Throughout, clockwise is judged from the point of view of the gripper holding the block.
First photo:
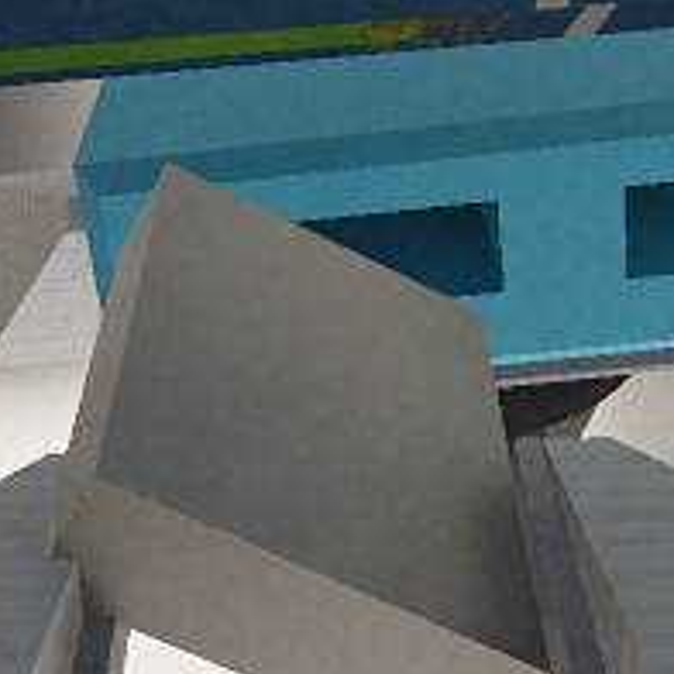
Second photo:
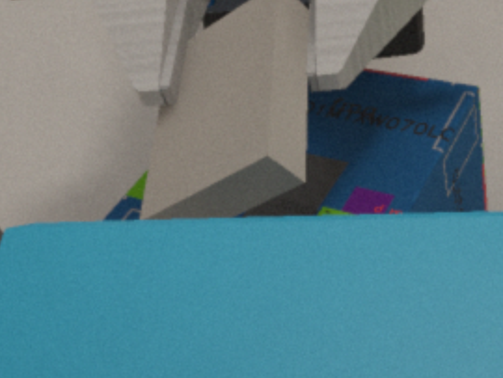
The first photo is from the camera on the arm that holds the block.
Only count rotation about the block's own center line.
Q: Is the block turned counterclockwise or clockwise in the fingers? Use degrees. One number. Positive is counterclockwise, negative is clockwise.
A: -30

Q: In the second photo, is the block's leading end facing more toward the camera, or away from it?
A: toward

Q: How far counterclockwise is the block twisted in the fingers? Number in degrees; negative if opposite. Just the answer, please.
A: -30
